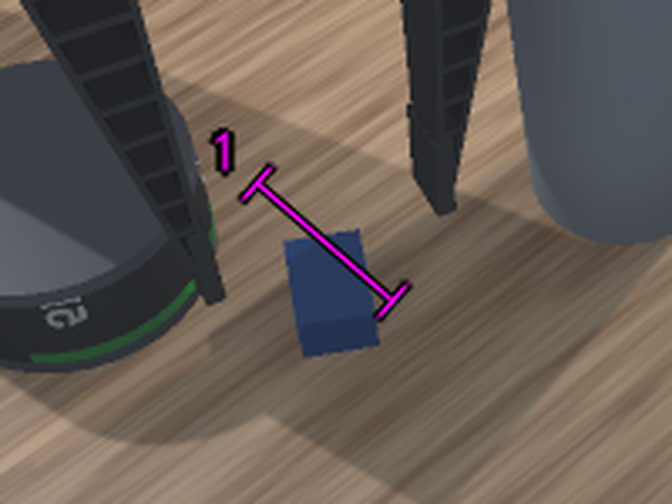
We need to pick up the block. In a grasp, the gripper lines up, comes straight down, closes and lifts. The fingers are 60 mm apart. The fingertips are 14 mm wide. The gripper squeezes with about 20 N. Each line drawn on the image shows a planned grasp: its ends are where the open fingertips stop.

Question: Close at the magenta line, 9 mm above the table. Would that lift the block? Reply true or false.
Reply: false
